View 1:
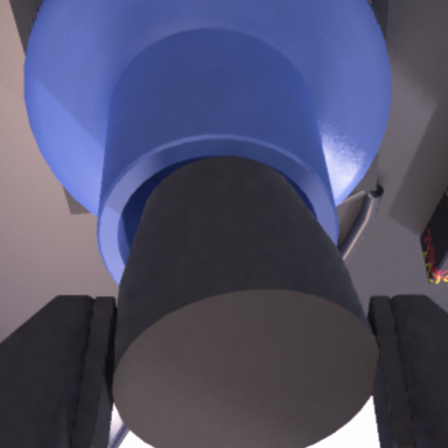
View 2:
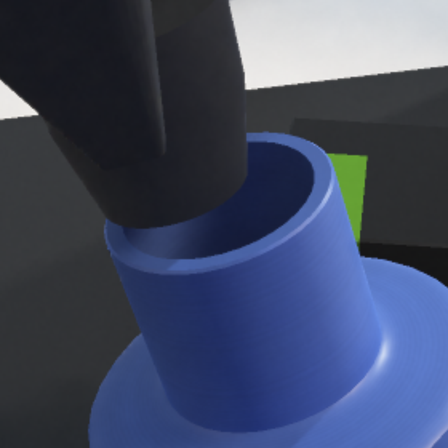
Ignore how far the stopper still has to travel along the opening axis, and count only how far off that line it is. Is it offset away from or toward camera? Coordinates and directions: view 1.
Toward
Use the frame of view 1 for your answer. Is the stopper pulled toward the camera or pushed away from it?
pulled
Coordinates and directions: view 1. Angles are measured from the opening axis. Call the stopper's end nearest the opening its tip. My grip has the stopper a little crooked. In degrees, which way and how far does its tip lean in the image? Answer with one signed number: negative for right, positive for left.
4°
